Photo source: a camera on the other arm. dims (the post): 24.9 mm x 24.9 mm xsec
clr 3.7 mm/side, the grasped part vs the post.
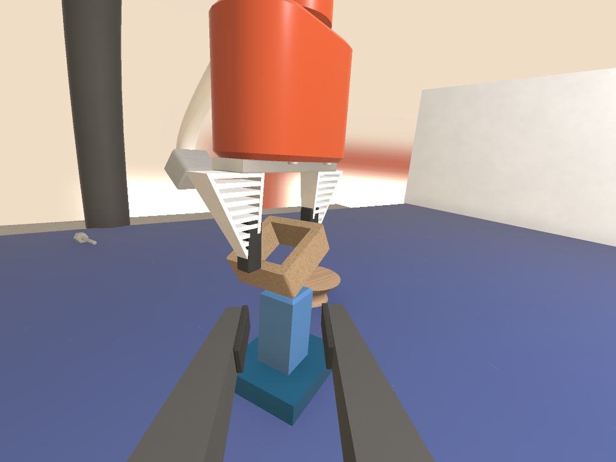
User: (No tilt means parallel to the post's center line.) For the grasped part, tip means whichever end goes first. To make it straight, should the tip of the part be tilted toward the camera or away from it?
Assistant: The tip should be tilted 21° toward the camera.

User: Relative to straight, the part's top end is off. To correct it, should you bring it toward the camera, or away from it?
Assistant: away
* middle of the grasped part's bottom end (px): [284, 264]
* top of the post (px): [287, 289]
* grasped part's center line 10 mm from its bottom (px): [279, 252]
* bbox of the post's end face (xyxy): [264, 279, 309, 300]
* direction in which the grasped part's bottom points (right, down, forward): [0.24, 0.77, 0.59]
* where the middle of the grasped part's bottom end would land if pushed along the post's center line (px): [283, 287]
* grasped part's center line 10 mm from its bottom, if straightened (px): [285, 249]
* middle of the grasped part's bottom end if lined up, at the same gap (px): [288, 265]
